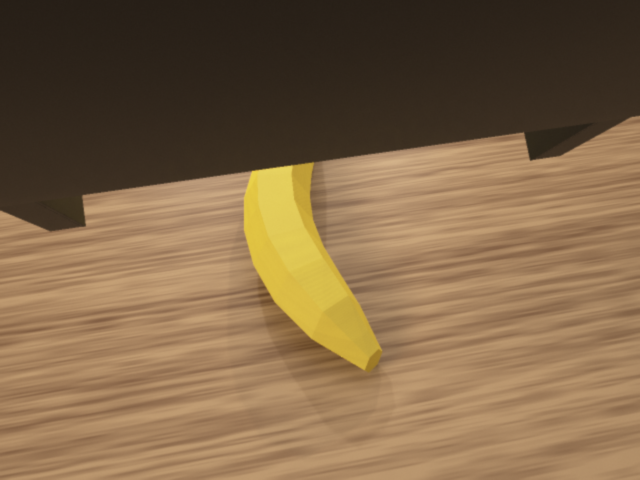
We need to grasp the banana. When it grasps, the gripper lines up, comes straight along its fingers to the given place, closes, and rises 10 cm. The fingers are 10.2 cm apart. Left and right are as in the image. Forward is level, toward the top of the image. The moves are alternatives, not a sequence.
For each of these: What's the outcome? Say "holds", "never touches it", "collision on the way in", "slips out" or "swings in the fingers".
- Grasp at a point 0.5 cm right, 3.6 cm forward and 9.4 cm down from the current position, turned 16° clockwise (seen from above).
slips out
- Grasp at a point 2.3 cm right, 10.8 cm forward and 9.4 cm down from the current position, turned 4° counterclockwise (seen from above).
collision on the way in
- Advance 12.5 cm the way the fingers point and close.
holds
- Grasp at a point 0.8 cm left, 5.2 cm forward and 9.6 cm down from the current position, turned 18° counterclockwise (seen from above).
holds
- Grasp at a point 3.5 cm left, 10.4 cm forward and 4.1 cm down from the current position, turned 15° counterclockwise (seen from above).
never touches it
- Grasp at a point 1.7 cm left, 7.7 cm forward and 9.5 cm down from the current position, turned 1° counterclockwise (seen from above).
holds
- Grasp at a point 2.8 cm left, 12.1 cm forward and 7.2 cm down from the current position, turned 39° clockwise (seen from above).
never touches it
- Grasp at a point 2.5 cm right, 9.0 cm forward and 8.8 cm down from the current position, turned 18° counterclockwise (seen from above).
collision on the way in
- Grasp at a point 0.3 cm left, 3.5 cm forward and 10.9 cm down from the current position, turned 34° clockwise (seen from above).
collision on the way in
